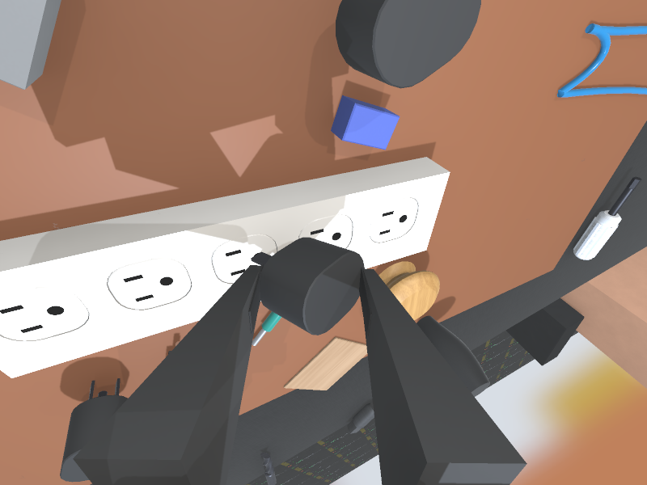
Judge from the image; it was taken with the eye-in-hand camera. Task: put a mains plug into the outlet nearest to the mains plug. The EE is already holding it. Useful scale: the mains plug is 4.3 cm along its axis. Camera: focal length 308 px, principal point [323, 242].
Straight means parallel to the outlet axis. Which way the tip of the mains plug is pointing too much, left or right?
It points too much to the left.

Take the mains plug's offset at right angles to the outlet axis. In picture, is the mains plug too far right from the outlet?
Yes

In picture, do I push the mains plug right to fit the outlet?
No

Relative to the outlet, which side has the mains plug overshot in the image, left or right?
Right

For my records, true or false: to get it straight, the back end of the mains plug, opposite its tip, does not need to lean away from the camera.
False

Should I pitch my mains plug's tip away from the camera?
No.

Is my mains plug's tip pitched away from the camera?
Yes.

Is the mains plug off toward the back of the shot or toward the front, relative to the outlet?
Toward the back

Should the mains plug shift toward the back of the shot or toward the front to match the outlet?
Toward the front

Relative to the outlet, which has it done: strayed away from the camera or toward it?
away
